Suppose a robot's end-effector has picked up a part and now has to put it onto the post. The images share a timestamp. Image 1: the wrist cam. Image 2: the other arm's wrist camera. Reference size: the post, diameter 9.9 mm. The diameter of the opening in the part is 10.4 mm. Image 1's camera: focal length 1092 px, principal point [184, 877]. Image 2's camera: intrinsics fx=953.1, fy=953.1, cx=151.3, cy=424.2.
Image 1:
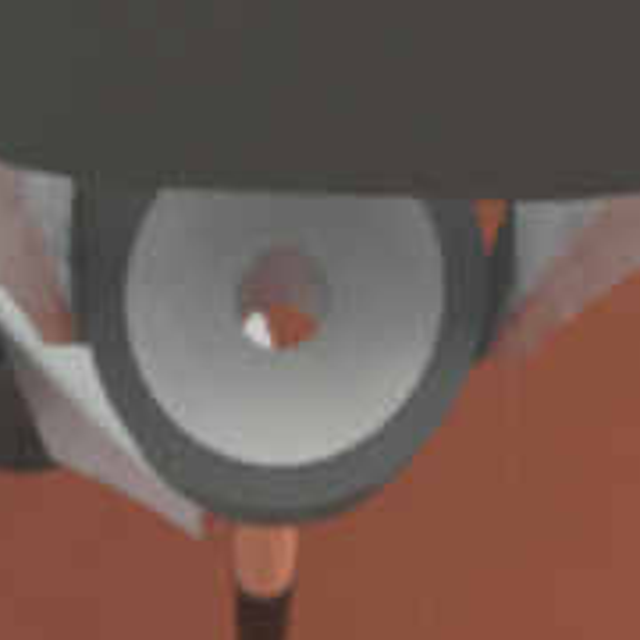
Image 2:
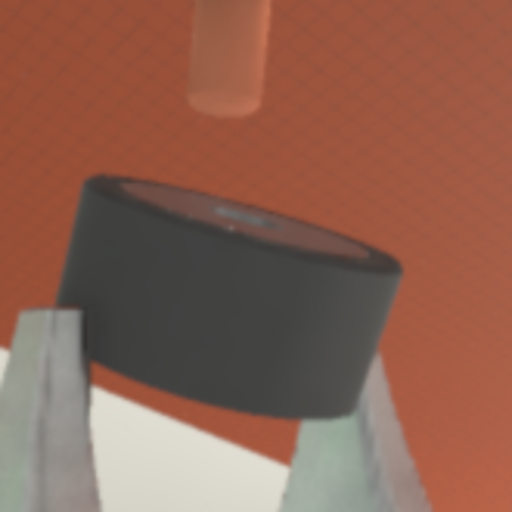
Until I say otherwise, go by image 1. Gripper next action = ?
Swing the part's tail end 17 degrees farther from the camera, pivoting on its leading end. Shift the part 0.0011 m left and 0.0057 m closer to the camera. Then push it straight on.
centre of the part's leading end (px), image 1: [280, 348]
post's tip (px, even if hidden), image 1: [268, 448]
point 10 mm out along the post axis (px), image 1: [269, 411]
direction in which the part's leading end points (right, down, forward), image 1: [0.07, -0.19, 0.98]
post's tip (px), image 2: [222, 109]
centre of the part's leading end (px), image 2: [245, 217]
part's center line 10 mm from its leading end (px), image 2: [224, 290]
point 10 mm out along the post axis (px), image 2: [215, 184]
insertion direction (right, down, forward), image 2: [0.09, -0.99, -0.09]
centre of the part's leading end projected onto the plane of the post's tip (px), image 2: [256, 105]
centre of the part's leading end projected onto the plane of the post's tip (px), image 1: [277, 409]

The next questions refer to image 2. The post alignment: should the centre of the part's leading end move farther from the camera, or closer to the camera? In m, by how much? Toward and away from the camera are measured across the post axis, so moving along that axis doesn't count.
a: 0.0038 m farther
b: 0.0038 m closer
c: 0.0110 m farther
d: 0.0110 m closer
a

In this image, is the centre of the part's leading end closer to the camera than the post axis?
yes

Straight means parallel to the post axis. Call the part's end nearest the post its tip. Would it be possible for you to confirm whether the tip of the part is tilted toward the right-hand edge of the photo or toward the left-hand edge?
It is tilted toward the right-hand edge.

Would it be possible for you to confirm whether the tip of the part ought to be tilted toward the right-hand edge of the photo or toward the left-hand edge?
It ought to be tilted toward the left-hand edge.
